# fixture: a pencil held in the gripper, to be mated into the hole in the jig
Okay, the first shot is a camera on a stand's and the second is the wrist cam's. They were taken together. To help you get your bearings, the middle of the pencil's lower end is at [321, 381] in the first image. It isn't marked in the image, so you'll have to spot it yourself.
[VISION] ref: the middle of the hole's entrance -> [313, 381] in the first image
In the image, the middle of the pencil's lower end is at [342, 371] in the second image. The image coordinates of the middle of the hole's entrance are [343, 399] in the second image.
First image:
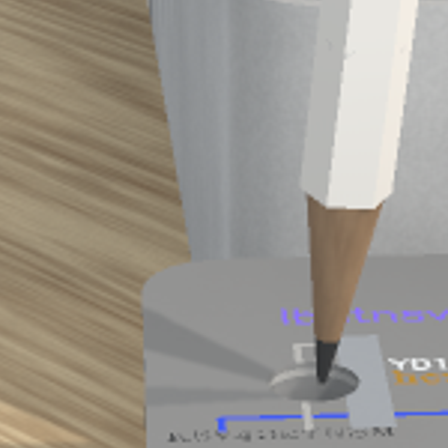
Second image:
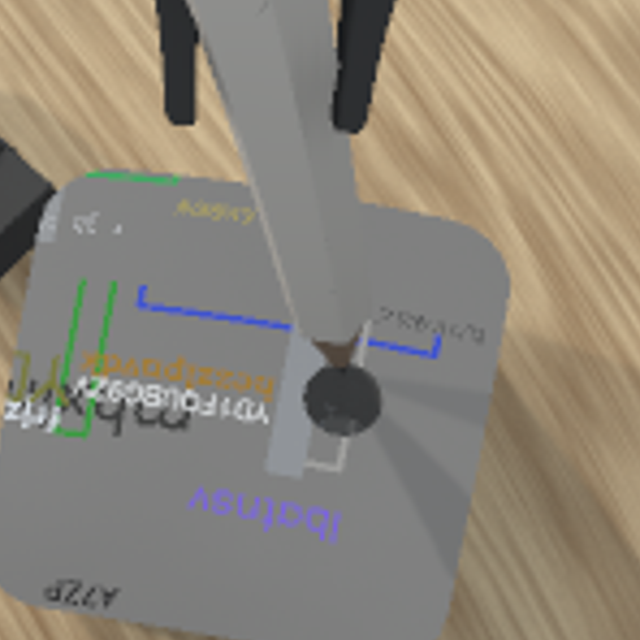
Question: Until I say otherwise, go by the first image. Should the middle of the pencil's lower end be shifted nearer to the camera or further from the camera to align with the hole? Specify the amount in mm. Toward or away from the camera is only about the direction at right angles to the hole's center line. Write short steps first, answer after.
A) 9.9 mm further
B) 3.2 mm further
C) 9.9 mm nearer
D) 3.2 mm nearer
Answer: Bottom at [321, 381], hole at [313, 381]
Gap along the axis ≈ 1.5 mm
Pushed straight in, it lands at [321, 395]
Its miss has a component of 13.6 px nearer to the camera
Scale that way ≈ 4.22 px/mm
Offset = 13.6 / 4.22 = 3.2 mm
So: B

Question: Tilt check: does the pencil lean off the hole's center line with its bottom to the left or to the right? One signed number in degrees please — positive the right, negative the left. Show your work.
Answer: Bottom at [321, 381]
30 mm back along its center line: [355, 109]
If it were straight, that would be at [326, 98]
The difference has a component of 29.9 px to the right
At about 10.45 px/mm, that's 29.9 / 10.45 = 2.9 mm
Its rear end leans asin(2.9 / 30) = 6° that way, so its bottom points to the left
So: -6

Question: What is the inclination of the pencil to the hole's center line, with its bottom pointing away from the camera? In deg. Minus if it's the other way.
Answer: +5
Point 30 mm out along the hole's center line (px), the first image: [316, 102]
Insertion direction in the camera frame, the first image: [0.01, 0.84, 0.54]
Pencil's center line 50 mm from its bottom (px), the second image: [304, 195]
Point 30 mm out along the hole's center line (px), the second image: [346, 341]
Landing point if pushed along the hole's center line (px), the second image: [342, 373]

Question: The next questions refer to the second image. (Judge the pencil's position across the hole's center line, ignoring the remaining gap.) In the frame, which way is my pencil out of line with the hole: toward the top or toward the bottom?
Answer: top
